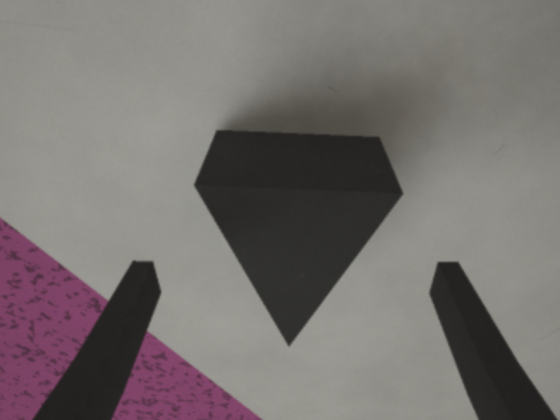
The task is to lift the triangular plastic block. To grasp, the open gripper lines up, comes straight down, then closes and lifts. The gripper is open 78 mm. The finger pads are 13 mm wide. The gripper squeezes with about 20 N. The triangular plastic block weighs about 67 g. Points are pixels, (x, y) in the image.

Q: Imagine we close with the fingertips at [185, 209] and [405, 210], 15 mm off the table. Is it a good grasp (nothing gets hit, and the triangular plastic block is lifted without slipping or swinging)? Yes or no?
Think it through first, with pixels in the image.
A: Way in: clear.
The fingers overlap it by 21 mm from their tips.
Width at the pads: 44 mm
Once gripped, the pads press on it about 20° from head-on.
Weight: about 67 g
Center of mass: [295, 217], 1 mm horizontally from the middle of where it's gripped
The pads can hold that.
Answer: Yes
